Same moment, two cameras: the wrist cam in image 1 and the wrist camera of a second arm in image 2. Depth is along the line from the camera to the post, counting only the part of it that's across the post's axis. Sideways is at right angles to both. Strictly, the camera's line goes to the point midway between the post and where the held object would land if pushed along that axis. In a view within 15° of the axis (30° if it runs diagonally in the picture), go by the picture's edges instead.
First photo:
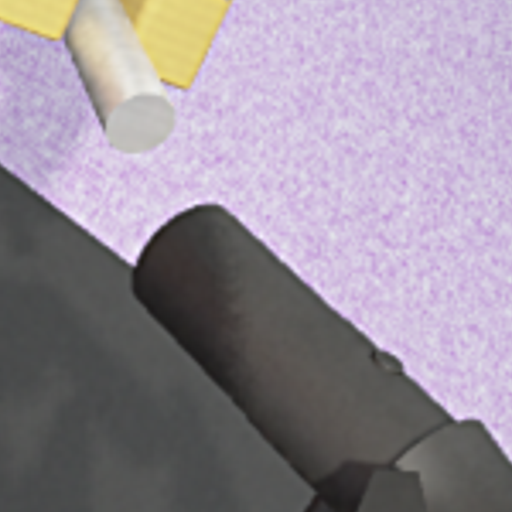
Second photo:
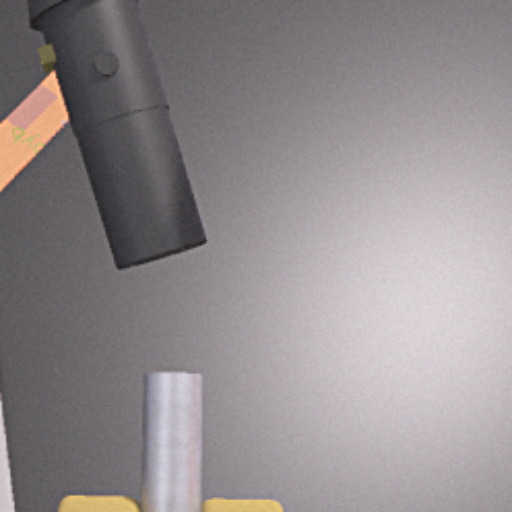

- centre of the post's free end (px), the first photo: (140, 124)
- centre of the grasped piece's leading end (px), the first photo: (181, 253)
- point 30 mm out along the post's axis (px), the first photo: (234, 321)
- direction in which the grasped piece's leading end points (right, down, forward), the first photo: [-0.55, -0.58, 0.60]
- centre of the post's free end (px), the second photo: (173, 374)
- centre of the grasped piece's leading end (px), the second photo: (162, 256)
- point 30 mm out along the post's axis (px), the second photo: (178, 144)
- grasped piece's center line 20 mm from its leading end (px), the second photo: (118, 109)
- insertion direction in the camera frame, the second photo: [-0.02, 1.00, -0.03]
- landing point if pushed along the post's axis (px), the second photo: (159, 376)
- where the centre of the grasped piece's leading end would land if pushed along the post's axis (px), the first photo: (136, 155)
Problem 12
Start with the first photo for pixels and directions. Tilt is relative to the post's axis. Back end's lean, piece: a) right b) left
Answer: a
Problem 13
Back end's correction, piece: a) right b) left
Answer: b
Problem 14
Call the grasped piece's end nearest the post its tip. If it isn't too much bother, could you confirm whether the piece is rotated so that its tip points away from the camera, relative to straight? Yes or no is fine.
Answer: No
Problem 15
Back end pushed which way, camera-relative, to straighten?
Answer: Toward the camera.
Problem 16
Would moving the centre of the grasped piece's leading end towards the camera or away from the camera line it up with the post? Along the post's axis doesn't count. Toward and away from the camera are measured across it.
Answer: towards
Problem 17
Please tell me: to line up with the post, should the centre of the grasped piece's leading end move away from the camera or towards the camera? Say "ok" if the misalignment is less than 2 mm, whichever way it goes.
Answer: towards
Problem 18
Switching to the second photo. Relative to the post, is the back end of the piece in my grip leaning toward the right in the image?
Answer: No
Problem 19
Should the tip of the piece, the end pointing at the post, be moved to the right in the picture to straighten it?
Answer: No
